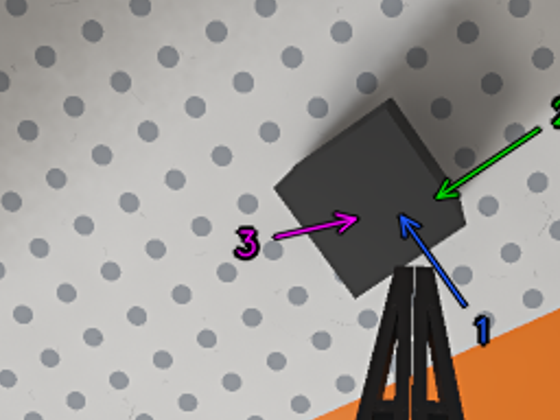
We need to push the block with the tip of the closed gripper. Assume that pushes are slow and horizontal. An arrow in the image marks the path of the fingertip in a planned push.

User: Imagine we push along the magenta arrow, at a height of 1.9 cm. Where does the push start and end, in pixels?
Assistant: From (275, 237) to (355, 219)

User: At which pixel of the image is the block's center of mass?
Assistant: (374, 191)

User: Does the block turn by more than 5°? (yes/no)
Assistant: yes
